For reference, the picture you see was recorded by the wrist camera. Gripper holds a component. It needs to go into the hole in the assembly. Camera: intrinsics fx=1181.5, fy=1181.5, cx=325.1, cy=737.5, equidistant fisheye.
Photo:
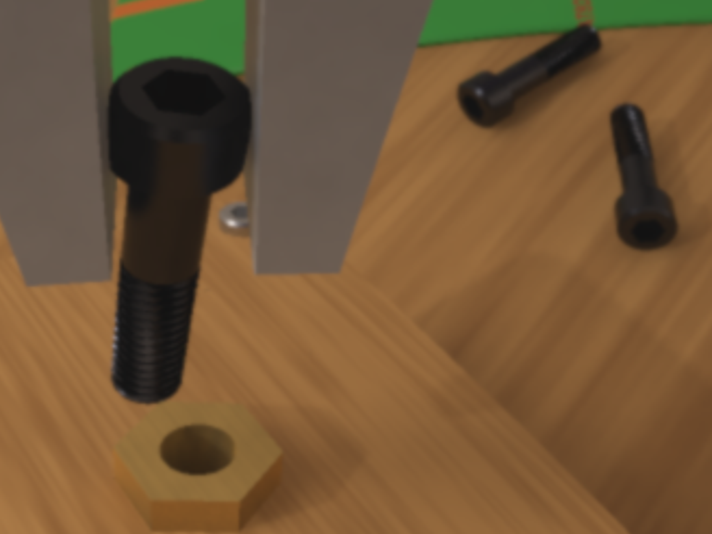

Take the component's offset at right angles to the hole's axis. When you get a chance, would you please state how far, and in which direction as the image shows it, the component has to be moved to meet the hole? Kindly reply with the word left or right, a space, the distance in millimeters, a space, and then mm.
right 3.6 mm
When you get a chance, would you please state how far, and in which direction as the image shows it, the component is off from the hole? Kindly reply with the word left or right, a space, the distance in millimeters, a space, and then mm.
left 3.6 mm
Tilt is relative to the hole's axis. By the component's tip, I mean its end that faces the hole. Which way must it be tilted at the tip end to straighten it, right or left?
right
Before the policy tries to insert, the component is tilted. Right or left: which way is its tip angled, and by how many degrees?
Left, 5.5 degrees
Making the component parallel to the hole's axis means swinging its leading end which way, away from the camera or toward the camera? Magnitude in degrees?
11.5° toward
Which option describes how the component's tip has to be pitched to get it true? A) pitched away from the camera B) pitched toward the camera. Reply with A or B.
B
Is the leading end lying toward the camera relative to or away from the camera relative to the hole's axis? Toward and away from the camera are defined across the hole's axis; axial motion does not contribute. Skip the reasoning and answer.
Toward
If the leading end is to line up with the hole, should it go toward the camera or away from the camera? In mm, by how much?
1.2 mm away
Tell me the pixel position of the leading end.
(146, 378)
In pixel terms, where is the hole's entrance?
(197, 449)
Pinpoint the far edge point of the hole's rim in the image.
(197, 424)
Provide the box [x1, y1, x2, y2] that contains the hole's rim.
[159, 424, 236, 475]
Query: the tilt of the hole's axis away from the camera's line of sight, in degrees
48.0
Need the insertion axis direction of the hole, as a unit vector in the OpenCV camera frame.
[-0.08, 0.56, 0.82]
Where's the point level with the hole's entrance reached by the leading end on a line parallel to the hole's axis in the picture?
(149, 461)
